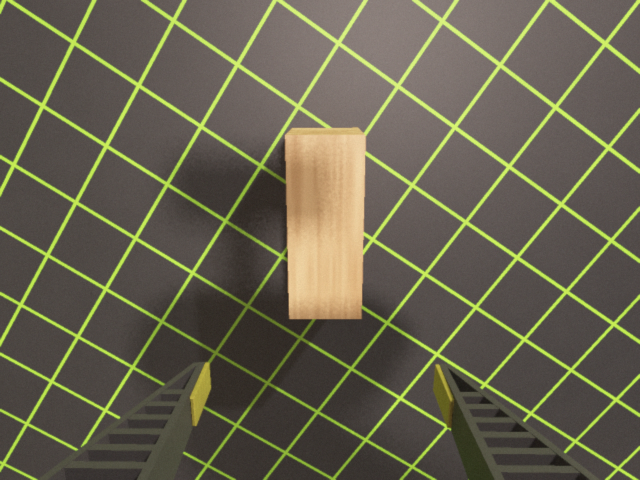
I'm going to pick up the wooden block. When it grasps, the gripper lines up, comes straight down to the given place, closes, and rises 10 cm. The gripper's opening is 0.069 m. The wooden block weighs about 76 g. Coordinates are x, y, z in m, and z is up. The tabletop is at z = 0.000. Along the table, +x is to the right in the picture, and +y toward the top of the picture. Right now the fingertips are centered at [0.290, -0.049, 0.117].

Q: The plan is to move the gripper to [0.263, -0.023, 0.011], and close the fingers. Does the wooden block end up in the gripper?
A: No.

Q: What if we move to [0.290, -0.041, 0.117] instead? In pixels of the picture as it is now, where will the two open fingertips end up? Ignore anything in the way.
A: [208, 351] and [435, 353]

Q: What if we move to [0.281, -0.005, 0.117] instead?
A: [171, 238] and [415, 240]

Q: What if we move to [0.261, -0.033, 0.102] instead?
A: [130, 306] and [340, 308]

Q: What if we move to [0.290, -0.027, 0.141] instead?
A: [183, 347] and [460, 350]

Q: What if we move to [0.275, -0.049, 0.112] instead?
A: [166, 367] and [383, 369]

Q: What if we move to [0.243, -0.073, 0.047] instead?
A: [147, 337] and [297, 338]

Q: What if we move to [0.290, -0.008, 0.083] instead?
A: [224, 219] and [420, 220]
